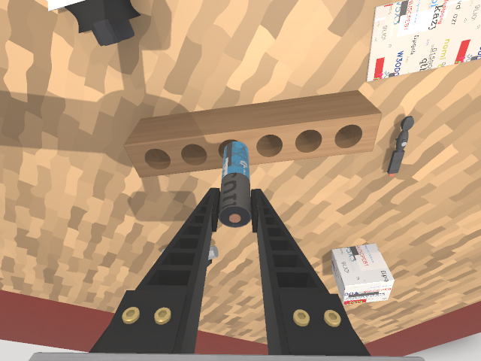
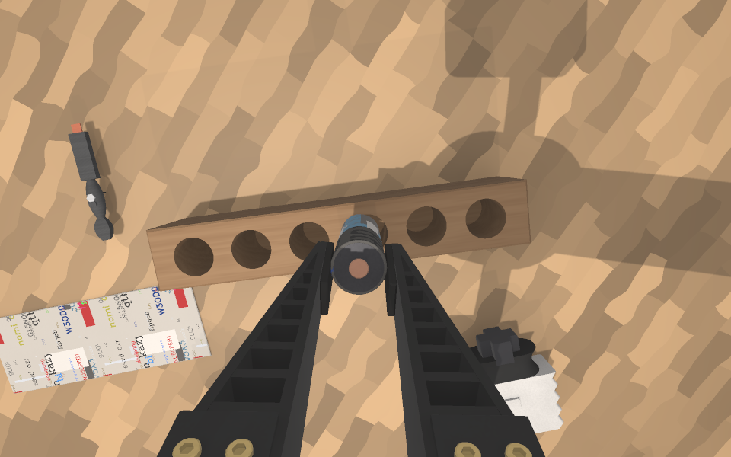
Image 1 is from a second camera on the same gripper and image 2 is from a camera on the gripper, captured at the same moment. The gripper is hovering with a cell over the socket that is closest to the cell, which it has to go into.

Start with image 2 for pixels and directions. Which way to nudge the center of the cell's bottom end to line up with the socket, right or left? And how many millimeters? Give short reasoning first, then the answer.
Leading end at (360,233), socket at (367,234)
Gap along the axis ≈ 0.3 mm
Pushed straight in, it lands at (360,232)
Its miss has a component of 7.5 px left
Scale that way ≈ 2.08 px/mm
Offset = 7.5 / 2.08 = 3.6 mm
=> Right, 3.6 mm
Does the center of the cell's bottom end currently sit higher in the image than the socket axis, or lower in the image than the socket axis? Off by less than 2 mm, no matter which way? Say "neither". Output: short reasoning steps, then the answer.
Leading end at (360,233), socket at (367,234)
Gap along the axis ≈ 0.3 mm
Pushed straight in, it lands at (360,232)
Its miss has a component of 1.3 px up in the image
Scale that way ≈ 2.05 px/mm
Offset = 1.3 / 2.05 = 0.6 mm
=> neither
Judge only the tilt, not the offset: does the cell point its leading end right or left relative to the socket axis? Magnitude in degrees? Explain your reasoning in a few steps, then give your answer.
Leading end at (360,233)
50 mm back along its center line: (359,257)
If it were straight, that would be at (357,257)
The difference has a component of 1.8 px right
At about 2.79 px/mm, that's 1.8 / 2.79 = 0.6 mm
Its tail end leans asin(0.6 / 50) = 1° that way, so its leading end points left
=> Left, 1 deg
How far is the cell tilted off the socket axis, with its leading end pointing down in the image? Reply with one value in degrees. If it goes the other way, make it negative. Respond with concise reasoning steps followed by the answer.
Leading end at (360,233)
50 mm back along its center line: (359,257)
If it were straight, that would be at (357,257)
The difference has a component of 0.1 px up in the image
At about 2.72 px/mm, that's 0.1 / 2.72 = 0.0 mm
Its tail end leans asin(0.0 / 50) = 0° that way
=> 0
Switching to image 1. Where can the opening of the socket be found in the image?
(231,150)
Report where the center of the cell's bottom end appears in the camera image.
(236,151)
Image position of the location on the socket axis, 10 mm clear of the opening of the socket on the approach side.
(231,158)
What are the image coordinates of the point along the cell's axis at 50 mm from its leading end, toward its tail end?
(235,198)
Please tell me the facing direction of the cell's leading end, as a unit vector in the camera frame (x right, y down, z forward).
[0.00, -0.64, 0.77]
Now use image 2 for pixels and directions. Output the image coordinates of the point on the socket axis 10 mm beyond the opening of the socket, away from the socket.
(367,238)
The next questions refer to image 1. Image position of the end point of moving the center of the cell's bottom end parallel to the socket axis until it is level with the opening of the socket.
(236,151)
